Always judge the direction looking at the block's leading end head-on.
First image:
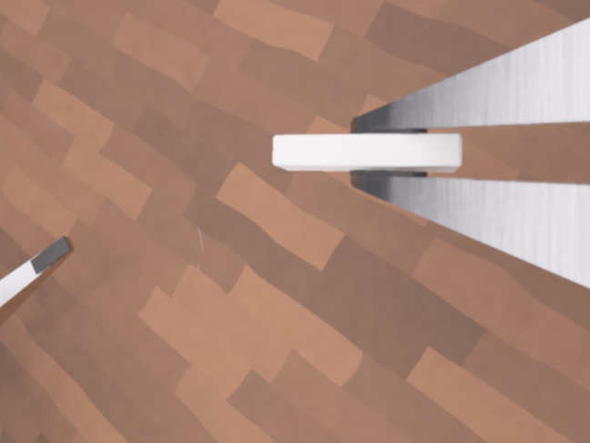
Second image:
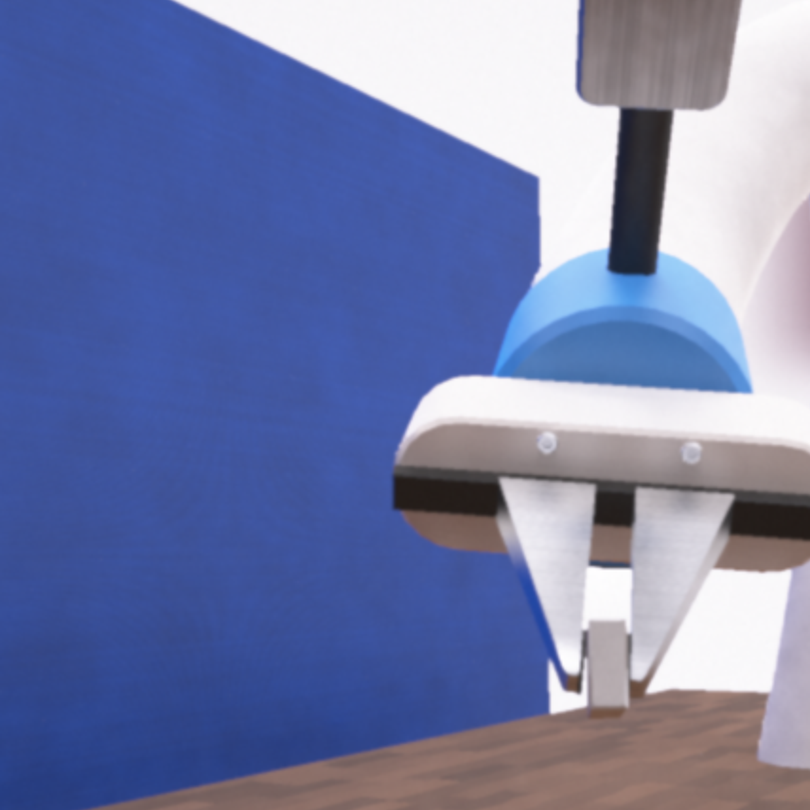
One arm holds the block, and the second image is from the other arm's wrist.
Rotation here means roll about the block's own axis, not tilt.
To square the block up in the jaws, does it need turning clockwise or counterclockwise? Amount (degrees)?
6° clockwise

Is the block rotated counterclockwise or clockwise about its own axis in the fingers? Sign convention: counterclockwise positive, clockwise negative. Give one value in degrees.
6
